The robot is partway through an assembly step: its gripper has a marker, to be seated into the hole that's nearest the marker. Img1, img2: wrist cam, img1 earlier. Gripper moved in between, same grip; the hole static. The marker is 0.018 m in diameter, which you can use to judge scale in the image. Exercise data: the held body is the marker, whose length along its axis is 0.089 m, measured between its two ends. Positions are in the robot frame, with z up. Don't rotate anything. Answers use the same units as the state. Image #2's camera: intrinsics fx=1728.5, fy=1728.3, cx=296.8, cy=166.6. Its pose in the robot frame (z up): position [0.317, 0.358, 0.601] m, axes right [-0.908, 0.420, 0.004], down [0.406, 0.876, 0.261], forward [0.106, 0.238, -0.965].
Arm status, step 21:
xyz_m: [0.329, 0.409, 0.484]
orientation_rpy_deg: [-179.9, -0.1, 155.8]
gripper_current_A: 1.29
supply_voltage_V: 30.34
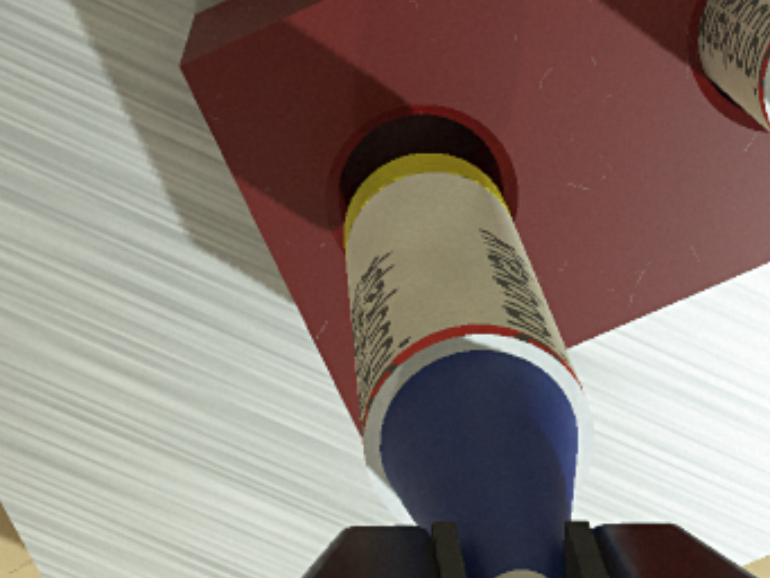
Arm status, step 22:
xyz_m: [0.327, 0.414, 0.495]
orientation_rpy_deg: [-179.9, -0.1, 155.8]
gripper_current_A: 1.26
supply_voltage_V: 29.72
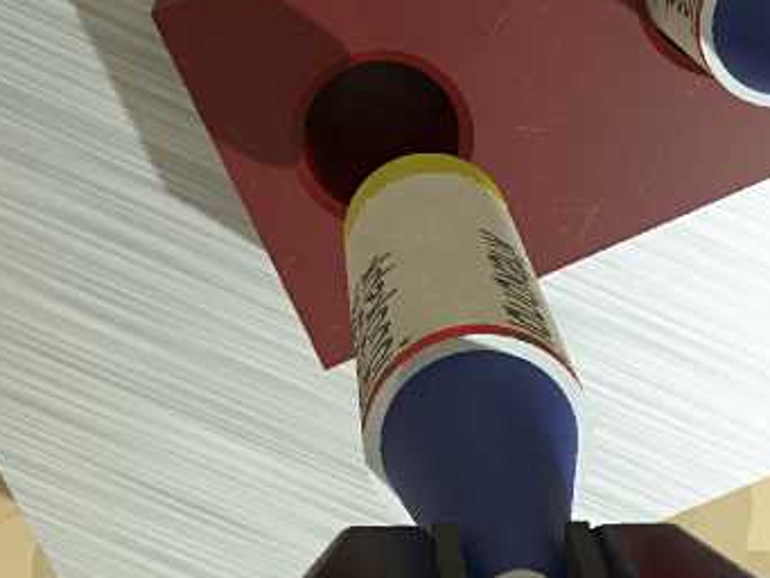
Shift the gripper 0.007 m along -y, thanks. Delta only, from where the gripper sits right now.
[0.000, -0.007, 0.000]
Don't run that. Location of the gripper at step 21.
[0.329, 0.409, 0.484]
